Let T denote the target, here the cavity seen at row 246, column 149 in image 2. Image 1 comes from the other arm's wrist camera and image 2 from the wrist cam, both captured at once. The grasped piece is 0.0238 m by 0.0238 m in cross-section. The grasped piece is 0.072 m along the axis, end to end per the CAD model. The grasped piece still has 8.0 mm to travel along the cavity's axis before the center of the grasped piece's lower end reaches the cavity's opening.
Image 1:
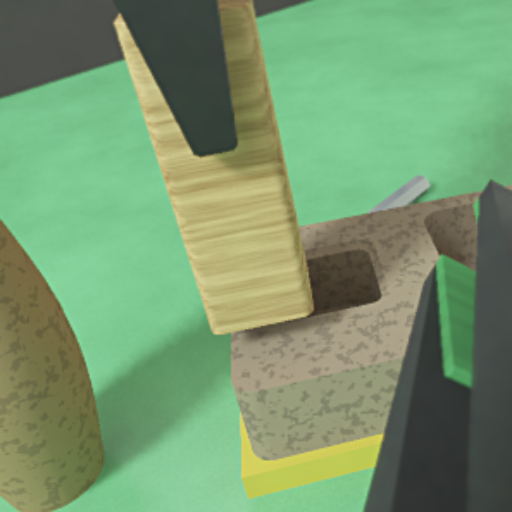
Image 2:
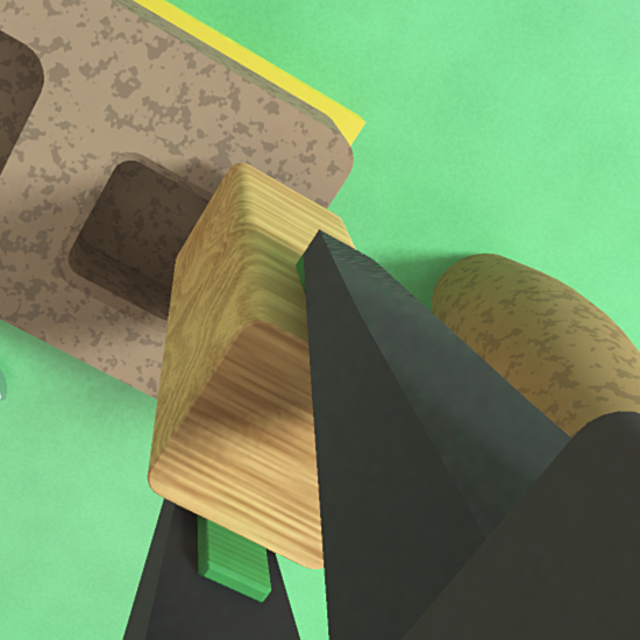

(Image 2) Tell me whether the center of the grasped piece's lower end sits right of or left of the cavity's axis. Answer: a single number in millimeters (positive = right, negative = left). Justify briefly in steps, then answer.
Tip at (258, 244), cavity at (149, 246)
Gap along the axis ≈ 8.0 mm
Pushed straight in, it lands at (256, 231)
Its miss has a component of 106.0 px right
Scale that way ≈ 5.17 px/mm
Offset = 106.0 / 5.17 = 20.5 mm
Final answer: +20.5
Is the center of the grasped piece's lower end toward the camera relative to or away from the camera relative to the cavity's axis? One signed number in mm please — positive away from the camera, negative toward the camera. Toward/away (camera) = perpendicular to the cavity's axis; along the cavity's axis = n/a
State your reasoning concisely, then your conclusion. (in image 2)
Image 2: tip at (258, 244), cavity at (149, 246)
Image 1: tip at (262, 295), cavity at (327, 276)
Let g be the gap along the axis, d the offset away from image 2's camera, and s the offset to the right in image 2
s ≈ 20.5 mm
In image 2 it looks -4.9 mm out along the axis: 0.32 g + 0.93 d - 0.18 s = -4.9
In image 1 it looks -1.2 mm out along the axis: 0.81 g + 0.52 d - 0.27 s = -1.2
Solving: g = 7.9 mm, d = -4.0 mm
Final answer: -4.0
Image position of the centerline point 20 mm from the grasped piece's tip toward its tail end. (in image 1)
(244, 227)
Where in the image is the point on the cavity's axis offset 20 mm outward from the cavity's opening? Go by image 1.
(315, 214)
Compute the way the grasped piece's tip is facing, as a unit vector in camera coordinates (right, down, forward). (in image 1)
[0.09, 0.86, 0.51]
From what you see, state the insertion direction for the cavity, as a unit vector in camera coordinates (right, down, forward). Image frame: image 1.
[0.09, 0.86, 0.51]
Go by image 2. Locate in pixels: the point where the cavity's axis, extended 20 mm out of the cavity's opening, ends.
(141, 282)
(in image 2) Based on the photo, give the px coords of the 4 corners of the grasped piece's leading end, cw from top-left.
(235, 157), (348, 221), (279, 325), (170, 266)
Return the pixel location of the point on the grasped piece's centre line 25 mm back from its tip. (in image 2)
(265, 293)
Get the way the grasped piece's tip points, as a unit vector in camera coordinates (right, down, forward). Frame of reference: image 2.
[0.03, -0.36, 0.93]
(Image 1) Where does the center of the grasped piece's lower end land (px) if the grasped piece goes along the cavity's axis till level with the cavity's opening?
(268, 320)
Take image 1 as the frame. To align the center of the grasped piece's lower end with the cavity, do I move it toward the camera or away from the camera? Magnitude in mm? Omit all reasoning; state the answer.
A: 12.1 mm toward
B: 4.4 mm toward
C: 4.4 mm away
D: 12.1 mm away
D
